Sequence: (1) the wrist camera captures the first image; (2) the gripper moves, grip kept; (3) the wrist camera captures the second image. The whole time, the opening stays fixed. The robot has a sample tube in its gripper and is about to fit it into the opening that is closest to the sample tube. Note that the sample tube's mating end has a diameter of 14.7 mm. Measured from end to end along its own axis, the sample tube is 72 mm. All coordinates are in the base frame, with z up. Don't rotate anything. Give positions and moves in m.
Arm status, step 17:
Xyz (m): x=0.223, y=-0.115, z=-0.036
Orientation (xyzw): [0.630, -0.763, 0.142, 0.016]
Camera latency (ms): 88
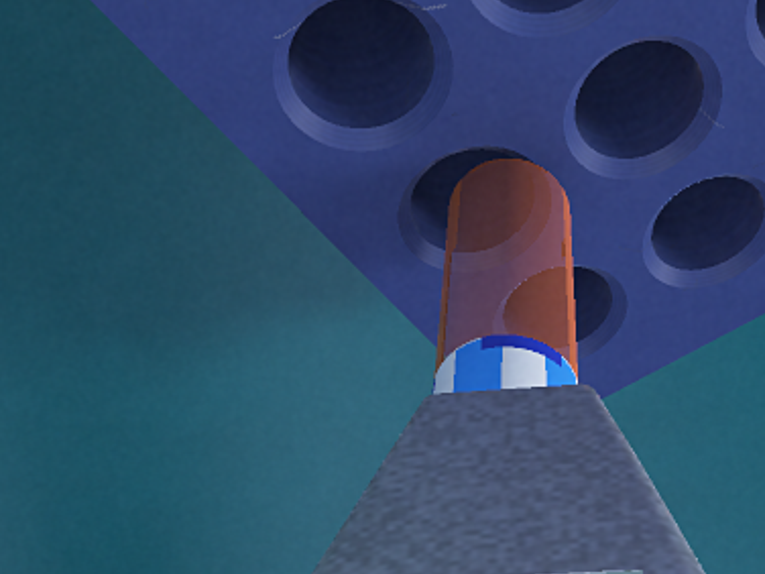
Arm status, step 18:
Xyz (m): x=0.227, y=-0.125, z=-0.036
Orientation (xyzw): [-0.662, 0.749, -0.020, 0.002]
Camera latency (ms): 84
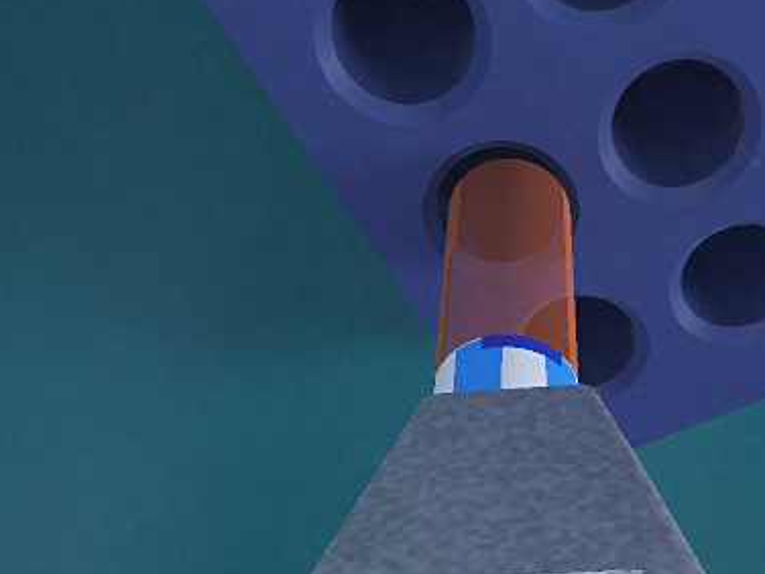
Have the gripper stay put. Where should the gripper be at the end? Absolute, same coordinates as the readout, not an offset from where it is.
x=0.227, y=-0.125, z=-0.036
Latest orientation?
[-0.662, 0.749, -0.020, 0.002]
